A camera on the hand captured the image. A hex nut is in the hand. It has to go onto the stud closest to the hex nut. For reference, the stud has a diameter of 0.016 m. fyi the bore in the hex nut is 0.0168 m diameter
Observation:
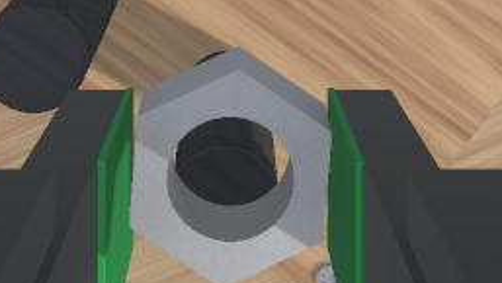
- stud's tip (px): (224, 200)
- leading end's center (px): (230, 148)
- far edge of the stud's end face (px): (223, 249)
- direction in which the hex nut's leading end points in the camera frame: [0.00, -0.07, 1.00]
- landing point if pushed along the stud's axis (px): (230, 142)
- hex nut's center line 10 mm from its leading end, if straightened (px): (230, 170)
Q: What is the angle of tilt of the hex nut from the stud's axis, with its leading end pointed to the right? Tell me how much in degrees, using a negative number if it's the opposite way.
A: 0.0
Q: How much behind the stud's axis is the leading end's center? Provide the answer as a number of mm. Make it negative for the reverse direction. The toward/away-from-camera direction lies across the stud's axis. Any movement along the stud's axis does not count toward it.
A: -8
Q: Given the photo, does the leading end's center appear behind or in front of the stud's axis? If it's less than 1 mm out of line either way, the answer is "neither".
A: in front
